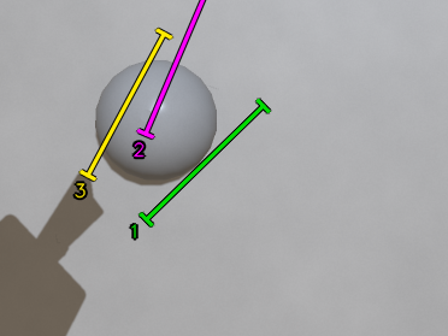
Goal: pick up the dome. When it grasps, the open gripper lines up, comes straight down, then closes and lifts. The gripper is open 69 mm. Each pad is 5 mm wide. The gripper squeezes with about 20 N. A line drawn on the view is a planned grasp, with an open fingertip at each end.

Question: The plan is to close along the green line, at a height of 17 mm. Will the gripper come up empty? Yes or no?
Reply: Yes
